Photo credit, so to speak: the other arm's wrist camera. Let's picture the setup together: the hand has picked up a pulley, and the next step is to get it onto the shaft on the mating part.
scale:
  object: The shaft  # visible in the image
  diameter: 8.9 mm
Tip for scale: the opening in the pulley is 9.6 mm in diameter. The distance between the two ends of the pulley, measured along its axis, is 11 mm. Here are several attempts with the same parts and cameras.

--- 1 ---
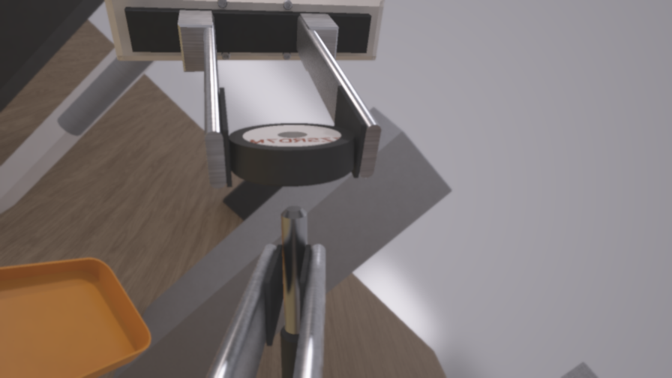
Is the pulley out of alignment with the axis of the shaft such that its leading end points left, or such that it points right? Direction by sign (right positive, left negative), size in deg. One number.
0

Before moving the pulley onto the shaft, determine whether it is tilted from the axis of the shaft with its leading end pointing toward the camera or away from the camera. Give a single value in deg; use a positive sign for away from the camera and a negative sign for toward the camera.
0

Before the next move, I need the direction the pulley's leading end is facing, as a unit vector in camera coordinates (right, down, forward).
[-0.01, 0.94, 0.33]

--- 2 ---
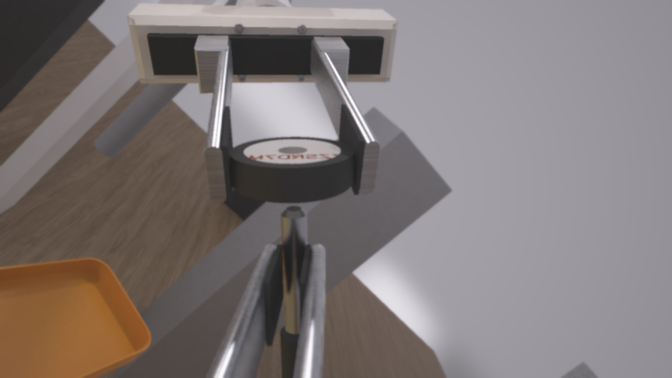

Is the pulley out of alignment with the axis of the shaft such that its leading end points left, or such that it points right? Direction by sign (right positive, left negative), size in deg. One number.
0

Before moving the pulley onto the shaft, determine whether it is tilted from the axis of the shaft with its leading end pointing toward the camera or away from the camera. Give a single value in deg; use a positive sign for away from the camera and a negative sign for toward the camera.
0

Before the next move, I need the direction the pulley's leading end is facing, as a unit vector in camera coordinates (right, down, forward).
[-0.01, 0.94, 0.33]

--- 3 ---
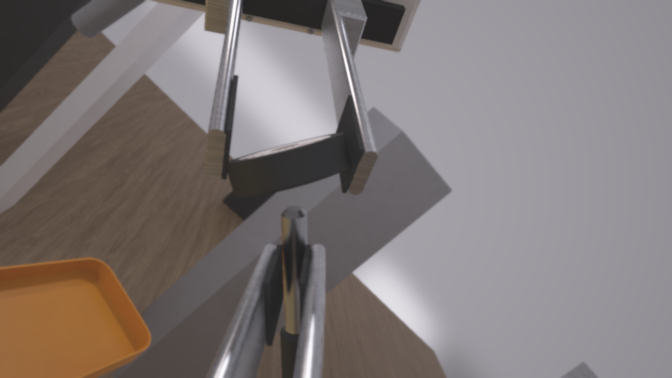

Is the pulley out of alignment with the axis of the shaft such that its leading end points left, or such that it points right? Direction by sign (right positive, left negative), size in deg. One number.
+14

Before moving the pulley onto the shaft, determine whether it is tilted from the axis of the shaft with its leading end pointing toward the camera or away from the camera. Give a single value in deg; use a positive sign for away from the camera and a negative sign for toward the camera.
-11

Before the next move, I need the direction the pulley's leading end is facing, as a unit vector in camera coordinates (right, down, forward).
[0.24, 0.96, 0.17]

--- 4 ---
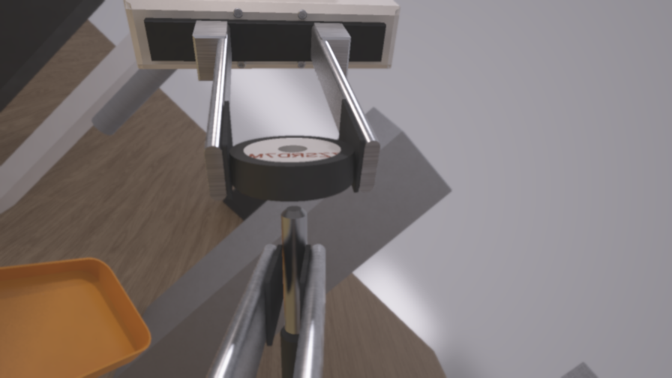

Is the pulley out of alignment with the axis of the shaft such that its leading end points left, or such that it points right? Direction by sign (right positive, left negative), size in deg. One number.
0

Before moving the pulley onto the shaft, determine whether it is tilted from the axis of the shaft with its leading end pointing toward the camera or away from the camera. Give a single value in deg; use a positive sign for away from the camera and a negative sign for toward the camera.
0

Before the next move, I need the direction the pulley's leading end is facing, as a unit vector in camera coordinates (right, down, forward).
[-0.01, 0.94, 0.33]

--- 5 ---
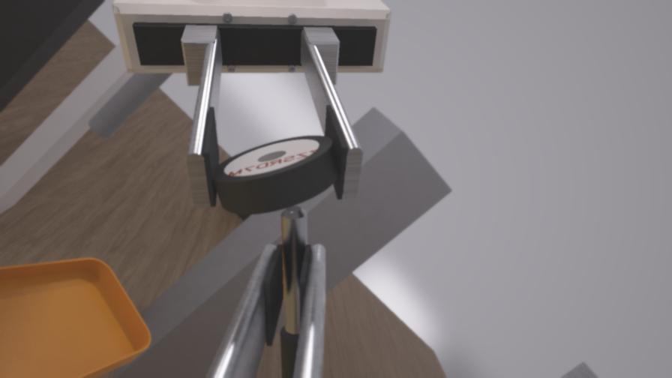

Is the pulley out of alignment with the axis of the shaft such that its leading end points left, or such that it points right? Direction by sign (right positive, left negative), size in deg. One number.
+14

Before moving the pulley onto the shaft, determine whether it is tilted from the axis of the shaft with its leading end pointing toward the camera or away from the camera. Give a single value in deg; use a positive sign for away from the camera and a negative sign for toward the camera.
0

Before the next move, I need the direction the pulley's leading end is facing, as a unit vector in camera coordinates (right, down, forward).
[0.23, 0.90, 0.36]

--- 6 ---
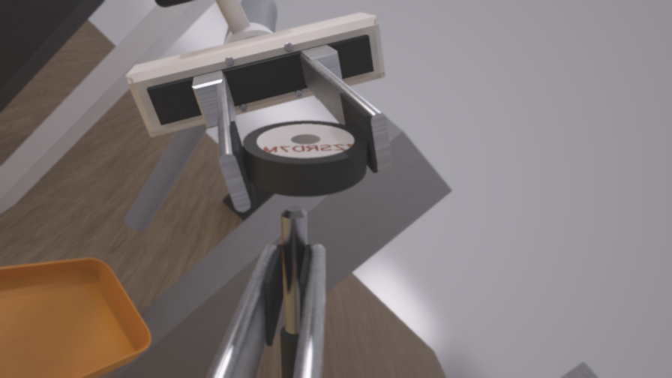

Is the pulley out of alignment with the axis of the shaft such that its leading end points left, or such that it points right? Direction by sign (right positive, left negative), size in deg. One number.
+1

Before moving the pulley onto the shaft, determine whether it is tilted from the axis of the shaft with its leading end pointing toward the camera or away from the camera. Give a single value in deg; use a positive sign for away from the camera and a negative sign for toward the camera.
+7

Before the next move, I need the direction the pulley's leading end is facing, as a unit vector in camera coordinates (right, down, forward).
[-0.01, 0.89, 0.45]

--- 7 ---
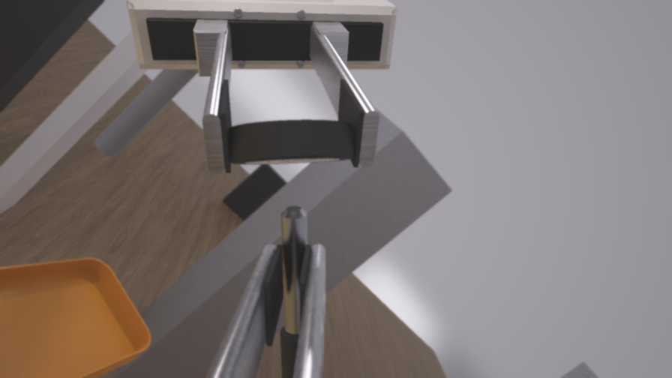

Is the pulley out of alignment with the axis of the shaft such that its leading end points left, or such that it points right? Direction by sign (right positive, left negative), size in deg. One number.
+1

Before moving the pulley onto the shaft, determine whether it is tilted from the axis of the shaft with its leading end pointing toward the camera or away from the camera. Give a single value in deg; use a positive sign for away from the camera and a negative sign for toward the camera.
-18

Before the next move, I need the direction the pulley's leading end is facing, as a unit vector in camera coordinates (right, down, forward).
[0.04, 1.00, 0.03]

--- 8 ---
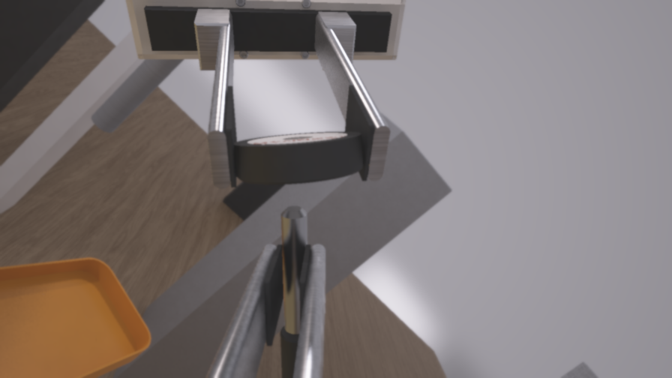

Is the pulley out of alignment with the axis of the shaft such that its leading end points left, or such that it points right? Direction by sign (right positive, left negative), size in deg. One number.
+4

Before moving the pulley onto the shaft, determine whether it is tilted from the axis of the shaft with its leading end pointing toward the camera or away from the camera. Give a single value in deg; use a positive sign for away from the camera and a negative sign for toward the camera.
-8

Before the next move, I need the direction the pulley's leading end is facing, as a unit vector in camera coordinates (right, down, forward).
[0.07, 0.98, 0.20]
